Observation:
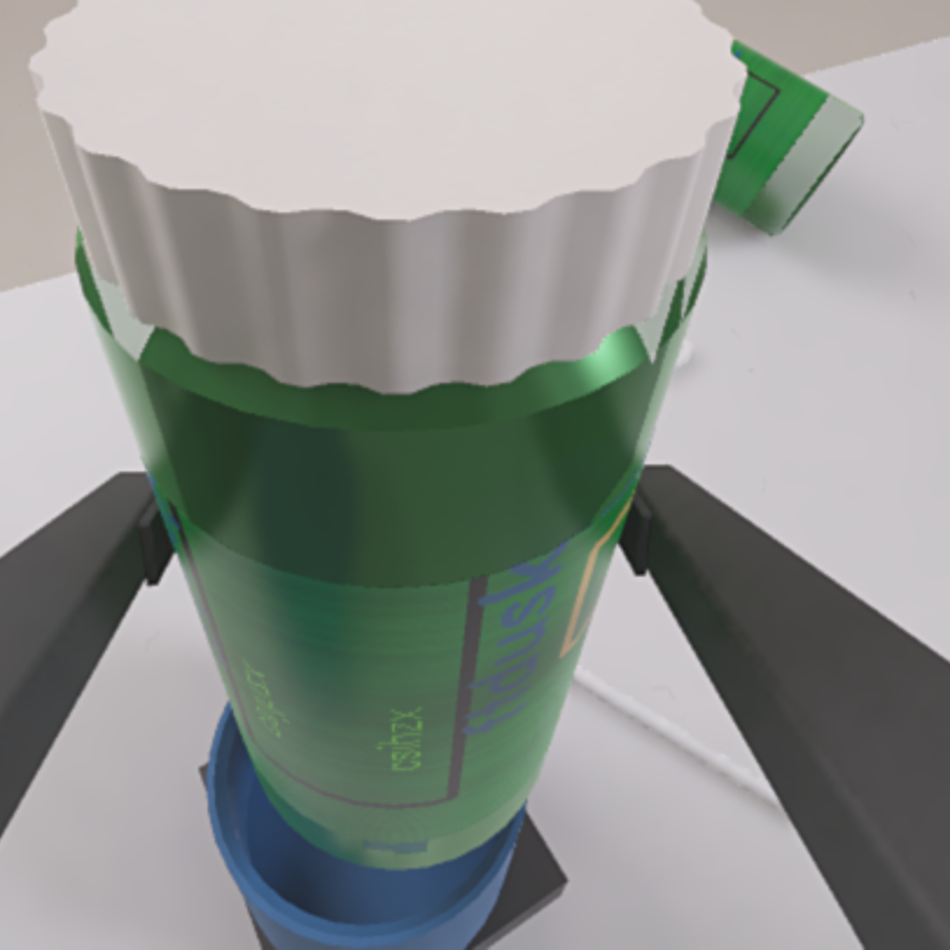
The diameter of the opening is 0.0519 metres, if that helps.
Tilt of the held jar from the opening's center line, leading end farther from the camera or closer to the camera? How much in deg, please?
0.0°
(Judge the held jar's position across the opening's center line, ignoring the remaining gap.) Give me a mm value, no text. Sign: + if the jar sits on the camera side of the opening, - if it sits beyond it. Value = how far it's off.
-1
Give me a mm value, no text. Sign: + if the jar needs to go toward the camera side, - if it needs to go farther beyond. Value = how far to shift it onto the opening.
1
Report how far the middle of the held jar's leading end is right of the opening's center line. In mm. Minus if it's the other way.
6
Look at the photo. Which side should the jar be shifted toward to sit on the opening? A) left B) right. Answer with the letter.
A
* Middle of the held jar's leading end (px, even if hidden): (400, 702)
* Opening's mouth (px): (370, 753)
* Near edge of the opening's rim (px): (375, 921)
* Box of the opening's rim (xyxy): [225, 624, 511, 920]
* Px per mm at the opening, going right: 5.5
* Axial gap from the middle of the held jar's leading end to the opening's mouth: 19 mm
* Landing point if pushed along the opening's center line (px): (401, 746)
